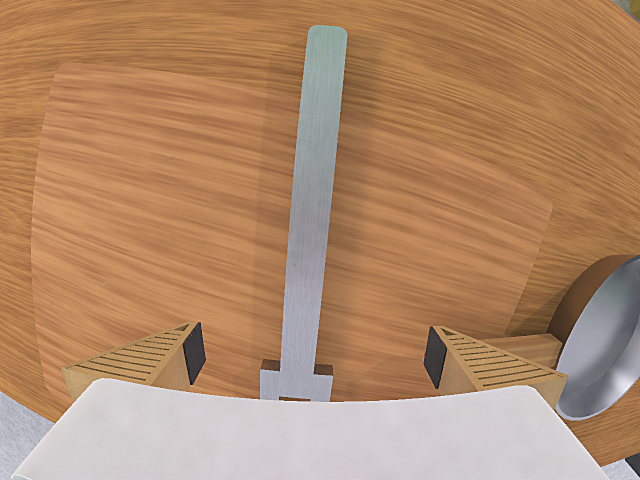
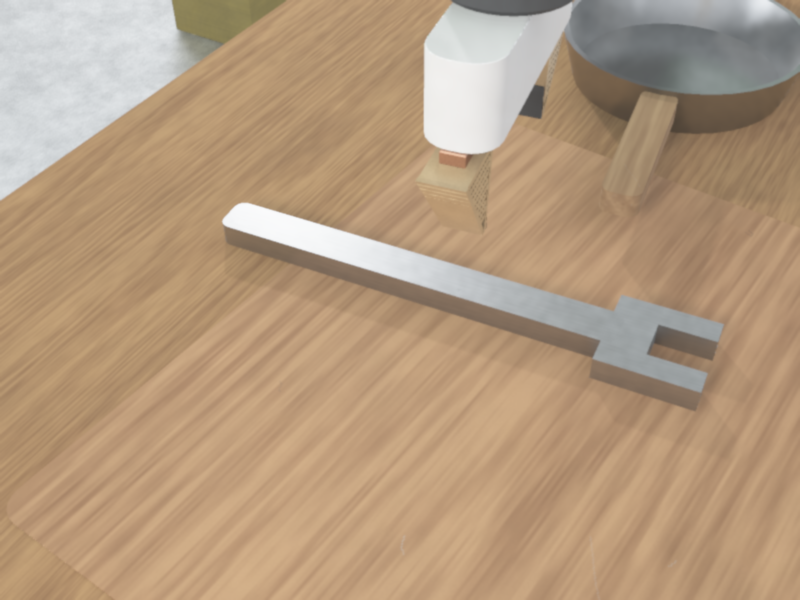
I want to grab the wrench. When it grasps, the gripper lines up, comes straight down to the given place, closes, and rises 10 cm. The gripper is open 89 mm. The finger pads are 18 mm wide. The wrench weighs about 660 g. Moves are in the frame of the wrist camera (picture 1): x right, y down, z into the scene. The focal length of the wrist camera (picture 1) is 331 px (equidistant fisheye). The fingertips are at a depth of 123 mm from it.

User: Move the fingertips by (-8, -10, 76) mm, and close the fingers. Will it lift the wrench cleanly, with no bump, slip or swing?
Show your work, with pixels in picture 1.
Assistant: Open fingertips: (231, 289) and (376, 292)
Their height above the table: 7 mm
Way in: clear.
The fingers overlap it by 6 mm from their tips.
Width at the pads: 22 mm
Once gripped, the pads press on it head-on.
Weight: about 660 g
Center of mass: (305, 271), 13 mm horizontally from the middle of where it's gripped
The pads can hold that.
Answer: Yes

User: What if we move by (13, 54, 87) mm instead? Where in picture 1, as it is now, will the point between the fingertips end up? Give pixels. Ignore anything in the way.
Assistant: (336, 381)

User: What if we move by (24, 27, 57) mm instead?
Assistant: (358, 360)
